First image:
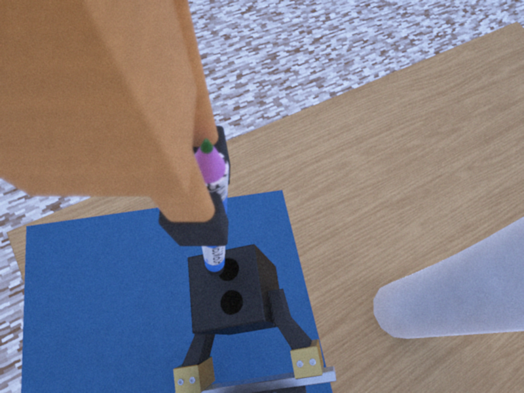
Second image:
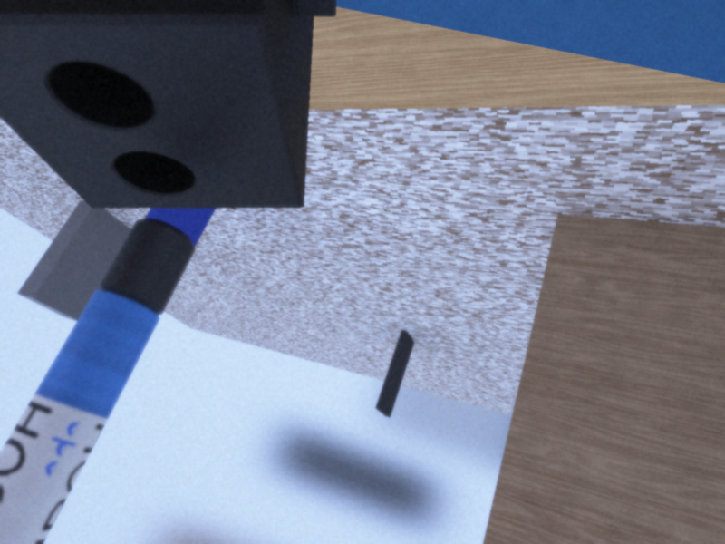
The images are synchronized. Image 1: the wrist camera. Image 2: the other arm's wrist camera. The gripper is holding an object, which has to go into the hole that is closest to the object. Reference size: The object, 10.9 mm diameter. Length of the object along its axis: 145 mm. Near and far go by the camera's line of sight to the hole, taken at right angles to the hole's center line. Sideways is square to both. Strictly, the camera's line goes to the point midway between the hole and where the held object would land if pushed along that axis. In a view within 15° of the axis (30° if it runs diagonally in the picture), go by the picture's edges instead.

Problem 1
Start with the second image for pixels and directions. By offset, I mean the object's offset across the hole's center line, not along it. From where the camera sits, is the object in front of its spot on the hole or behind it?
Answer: in front
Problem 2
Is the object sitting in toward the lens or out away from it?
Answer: in
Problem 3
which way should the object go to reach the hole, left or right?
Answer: left
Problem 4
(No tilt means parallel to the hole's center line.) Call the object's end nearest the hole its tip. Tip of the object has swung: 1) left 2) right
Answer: 2
